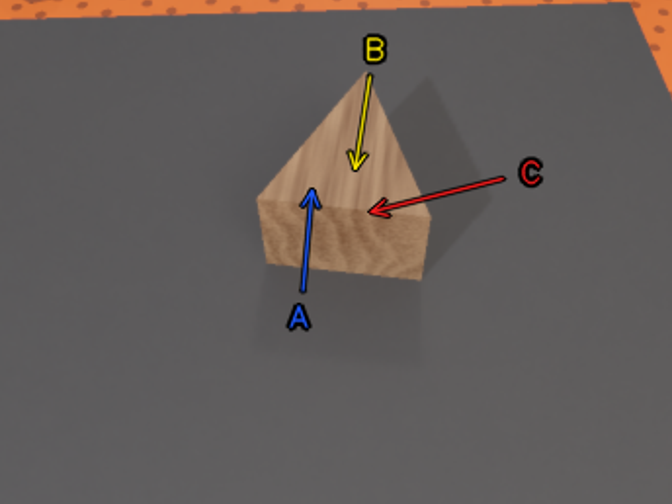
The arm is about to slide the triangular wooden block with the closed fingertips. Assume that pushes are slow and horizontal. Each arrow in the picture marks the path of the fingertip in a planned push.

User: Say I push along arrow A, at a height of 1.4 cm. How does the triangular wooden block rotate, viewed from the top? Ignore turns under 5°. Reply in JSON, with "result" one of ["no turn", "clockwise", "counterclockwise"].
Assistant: {"result": "clockwise"}
